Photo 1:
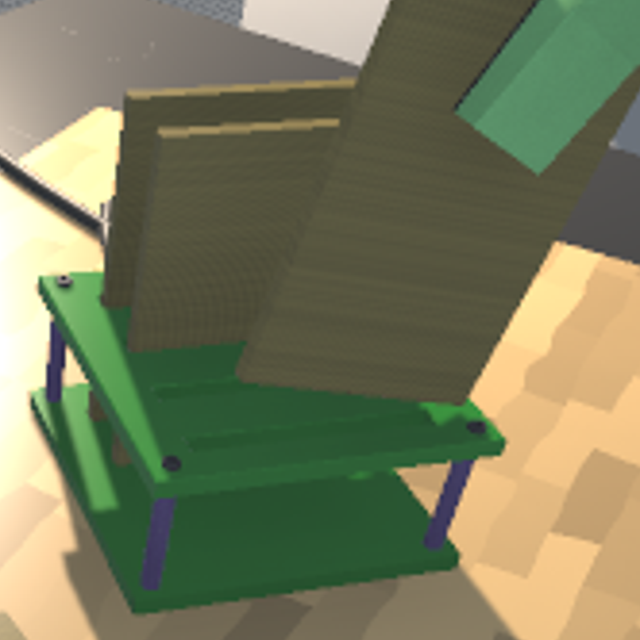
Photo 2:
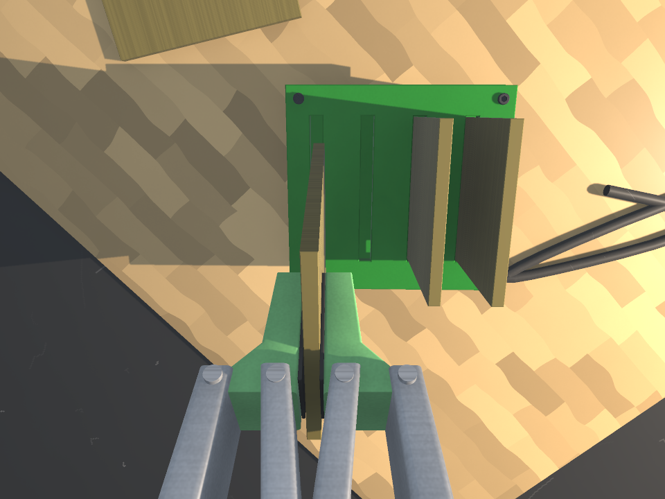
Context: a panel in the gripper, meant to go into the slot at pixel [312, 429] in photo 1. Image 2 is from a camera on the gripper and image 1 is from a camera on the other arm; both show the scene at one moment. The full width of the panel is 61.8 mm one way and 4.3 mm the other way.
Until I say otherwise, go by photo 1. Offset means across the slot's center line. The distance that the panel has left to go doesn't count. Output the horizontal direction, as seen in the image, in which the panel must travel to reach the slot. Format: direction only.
left

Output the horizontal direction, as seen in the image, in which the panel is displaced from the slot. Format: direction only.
right

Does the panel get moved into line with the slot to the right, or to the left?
left

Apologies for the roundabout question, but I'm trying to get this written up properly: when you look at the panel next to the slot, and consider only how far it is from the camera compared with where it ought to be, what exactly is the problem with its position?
It's too far from the camera

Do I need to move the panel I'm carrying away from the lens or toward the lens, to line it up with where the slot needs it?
I need to move it toward the lens.

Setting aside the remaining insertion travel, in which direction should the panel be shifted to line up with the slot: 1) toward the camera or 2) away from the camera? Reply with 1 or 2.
1

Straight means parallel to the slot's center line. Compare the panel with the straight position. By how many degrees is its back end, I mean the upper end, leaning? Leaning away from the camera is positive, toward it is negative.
+8°

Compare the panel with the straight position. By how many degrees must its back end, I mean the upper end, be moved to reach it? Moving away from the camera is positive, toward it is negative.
-8°

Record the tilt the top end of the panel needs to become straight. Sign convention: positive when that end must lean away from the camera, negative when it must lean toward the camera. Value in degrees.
-8°

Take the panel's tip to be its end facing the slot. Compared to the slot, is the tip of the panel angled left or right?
Left.

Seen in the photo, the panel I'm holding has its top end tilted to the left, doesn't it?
No
